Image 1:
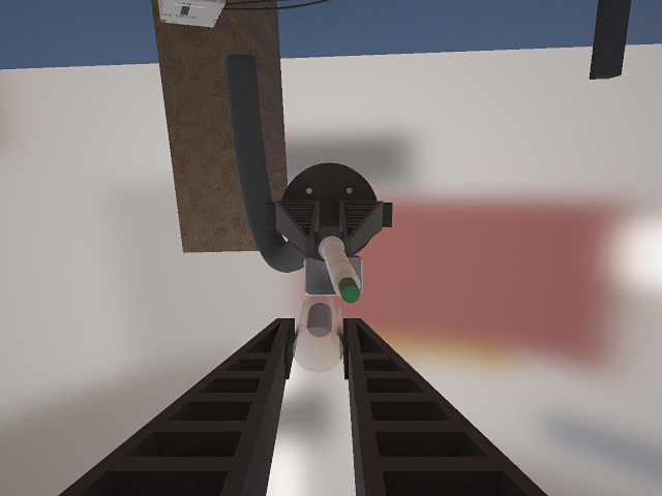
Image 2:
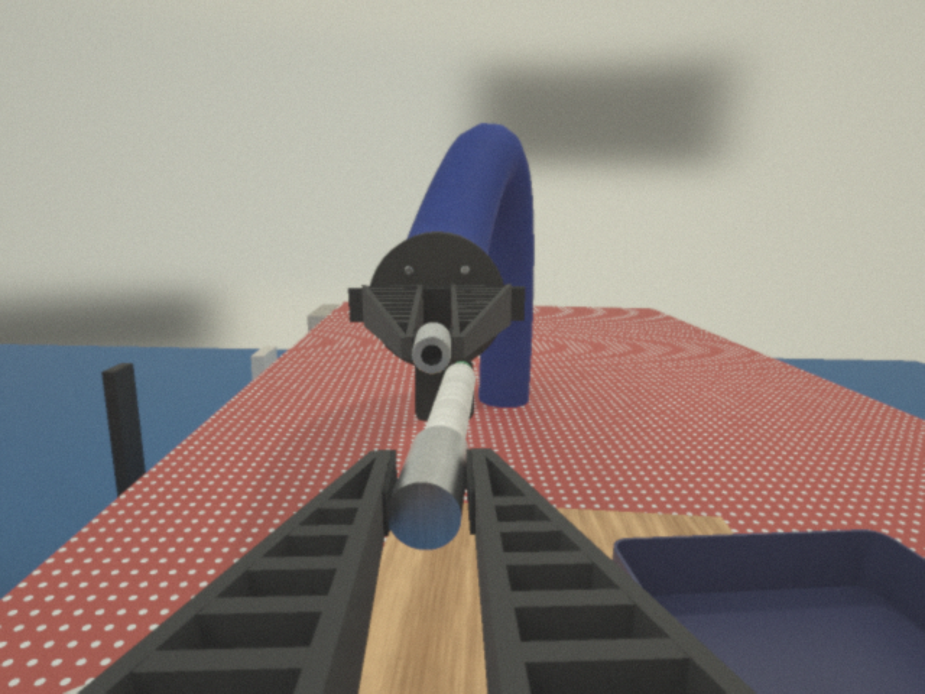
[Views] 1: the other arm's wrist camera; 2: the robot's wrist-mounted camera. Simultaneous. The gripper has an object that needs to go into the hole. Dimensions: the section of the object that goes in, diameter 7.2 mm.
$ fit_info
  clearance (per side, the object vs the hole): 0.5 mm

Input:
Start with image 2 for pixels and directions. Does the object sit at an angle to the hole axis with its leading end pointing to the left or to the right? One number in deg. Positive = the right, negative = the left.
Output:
6

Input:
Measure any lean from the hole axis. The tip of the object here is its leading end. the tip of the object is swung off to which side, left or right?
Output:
right

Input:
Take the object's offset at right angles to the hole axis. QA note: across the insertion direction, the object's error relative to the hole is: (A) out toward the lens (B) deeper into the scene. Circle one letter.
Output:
B

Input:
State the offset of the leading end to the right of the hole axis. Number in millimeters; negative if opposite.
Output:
11.2

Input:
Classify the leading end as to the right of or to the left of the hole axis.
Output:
Right

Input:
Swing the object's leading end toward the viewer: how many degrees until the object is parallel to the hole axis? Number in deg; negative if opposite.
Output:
0

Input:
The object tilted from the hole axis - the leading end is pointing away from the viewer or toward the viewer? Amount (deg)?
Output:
0 degrees
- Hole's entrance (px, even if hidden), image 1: [320, 313]
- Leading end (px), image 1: [350, 294]
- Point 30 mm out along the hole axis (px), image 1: [322, 284]
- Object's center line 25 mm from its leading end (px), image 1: [342, 274]
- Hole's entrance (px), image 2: [431, 355]
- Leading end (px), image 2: [461, 370]
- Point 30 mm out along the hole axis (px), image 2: [429, 378]
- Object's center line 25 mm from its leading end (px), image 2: [456, 392]
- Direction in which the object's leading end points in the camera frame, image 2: [0.07, -0.23, 0.97]
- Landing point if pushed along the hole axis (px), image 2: [461, 363]
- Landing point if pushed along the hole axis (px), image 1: [352, 304]

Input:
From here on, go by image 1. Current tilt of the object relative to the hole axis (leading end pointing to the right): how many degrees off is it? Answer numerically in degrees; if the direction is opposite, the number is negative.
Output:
6

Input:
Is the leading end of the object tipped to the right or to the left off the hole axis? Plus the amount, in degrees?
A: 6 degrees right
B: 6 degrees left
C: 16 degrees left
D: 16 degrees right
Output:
A
